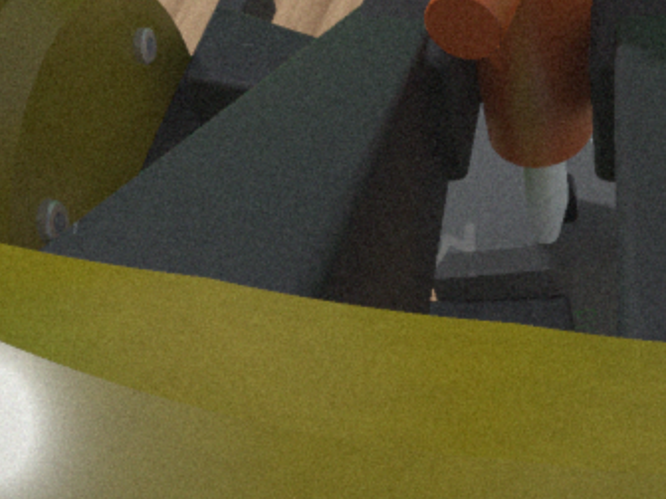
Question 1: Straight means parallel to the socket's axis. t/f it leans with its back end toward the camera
true
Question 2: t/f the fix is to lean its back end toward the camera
false
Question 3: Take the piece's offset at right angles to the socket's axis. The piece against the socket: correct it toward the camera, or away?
away
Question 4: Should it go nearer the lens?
No
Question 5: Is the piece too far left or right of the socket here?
left
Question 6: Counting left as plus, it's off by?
2 mm
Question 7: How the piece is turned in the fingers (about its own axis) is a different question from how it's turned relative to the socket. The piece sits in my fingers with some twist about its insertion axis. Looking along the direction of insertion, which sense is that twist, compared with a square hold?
Clockwise
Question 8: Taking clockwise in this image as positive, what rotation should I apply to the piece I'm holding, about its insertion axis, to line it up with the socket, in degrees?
-17.7°
